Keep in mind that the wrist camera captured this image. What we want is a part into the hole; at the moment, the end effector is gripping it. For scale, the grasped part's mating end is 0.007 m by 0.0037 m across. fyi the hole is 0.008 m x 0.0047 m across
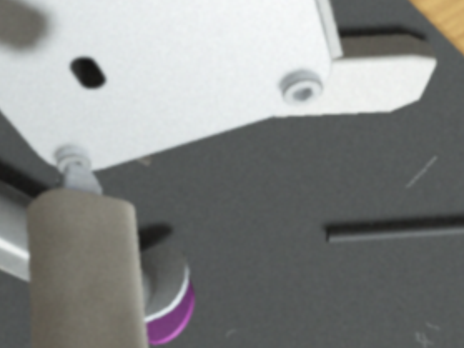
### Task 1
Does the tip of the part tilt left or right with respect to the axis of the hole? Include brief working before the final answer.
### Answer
Tip at (77, 168)
20 mm back along its center line: (86, 298)
If it were straight, that would be at (78, 291)
The difference has a component of 7.8 px right
At about 7.53 px/mm, that's 7.8 / 7.53 = 1.0 mm
Its back end leans asin(1.0 / 20) = 3° that way, so its tip points left
=> Left
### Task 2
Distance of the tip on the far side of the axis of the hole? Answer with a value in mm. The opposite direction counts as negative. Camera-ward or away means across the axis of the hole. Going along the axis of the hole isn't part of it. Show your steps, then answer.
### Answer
Tip at (77, 168), hole at (88, 73)
Gap along the axis ≈ 21.0 mm
Pushed straight in, it lands at (76, 59)
Its miss has a component of 14.1 px closer to the camera
Scale that way ≈ 4.64 px/mm
Offset = 14.1 / 4.64 = 3.0 mm
=> -3.0
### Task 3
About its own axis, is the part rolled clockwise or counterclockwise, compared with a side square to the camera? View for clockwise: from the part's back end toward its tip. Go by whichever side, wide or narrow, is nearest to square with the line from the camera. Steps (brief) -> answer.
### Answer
Across its tip, its midline runs from (65, 165) to (88, 171)
Square to the camera, that would run from (63, 169) to (90, 167)
So it's rolled about 34° clockwise
=> Clockwise
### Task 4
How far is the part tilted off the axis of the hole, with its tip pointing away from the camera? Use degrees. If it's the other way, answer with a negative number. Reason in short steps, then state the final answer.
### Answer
If it were straight, the part would be seen about 53° from end-on
It's seen about 60° from end-on
Its back end leans 60 - 53 = 7° farther from the camera, so its tip points closer to the camera
=> -7
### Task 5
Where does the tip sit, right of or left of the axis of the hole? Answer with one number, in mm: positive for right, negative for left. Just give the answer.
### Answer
-1.9
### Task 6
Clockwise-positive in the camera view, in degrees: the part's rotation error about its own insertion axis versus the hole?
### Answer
-32°
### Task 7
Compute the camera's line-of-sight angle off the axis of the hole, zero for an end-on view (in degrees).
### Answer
46°
